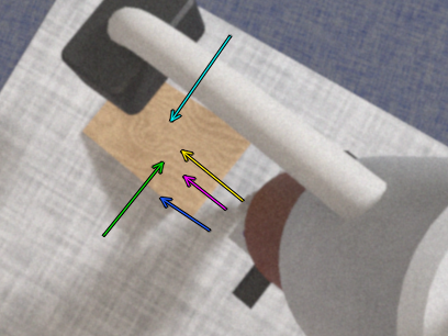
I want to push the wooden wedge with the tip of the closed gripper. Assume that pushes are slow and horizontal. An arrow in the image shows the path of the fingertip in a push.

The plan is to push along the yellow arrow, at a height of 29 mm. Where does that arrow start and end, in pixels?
From (242, 200) to (182, 151)

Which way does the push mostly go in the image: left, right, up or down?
left

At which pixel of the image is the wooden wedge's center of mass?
(174, 147)

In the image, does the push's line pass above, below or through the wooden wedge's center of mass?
Through it

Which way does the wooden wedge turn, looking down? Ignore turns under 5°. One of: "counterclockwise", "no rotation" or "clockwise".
no rotation
